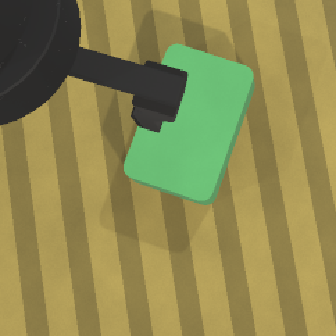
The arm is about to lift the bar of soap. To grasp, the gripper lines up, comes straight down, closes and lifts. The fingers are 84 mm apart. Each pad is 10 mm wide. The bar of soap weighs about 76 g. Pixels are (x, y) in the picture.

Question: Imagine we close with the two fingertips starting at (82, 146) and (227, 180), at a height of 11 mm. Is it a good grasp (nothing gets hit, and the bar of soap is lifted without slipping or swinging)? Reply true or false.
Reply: true
